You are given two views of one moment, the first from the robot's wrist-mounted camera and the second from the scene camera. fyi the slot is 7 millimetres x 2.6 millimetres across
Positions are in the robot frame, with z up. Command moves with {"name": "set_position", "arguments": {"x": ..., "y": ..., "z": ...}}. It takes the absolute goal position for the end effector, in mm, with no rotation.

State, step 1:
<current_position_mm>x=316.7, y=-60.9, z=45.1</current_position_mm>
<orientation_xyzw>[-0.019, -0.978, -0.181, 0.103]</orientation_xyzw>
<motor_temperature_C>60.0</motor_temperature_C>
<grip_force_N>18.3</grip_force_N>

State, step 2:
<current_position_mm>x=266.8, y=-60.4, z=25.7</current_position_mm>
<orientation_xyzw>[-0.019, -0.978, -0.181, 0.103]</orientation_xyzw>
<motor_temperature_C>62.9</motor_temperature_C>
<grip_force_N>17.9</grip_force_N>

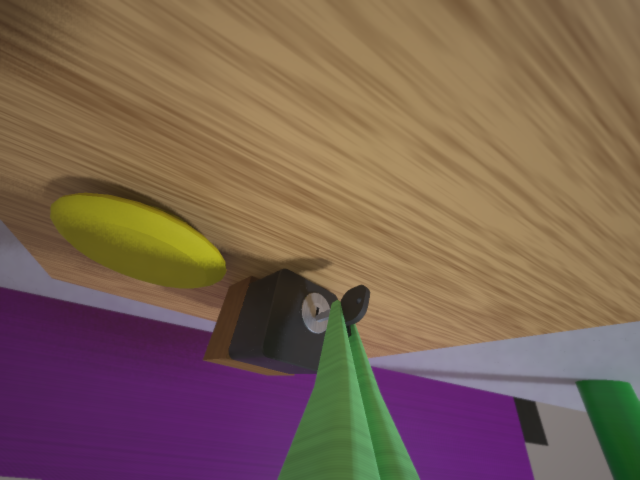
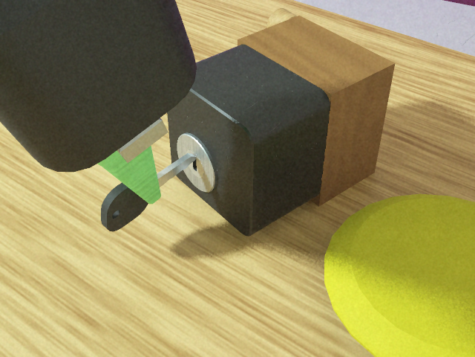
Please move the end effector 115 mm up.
{"name": "set_position", "arguments": {"x": 266.8, "y": -60.4, "z": 140.7}}

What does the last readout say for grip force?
17.9 N
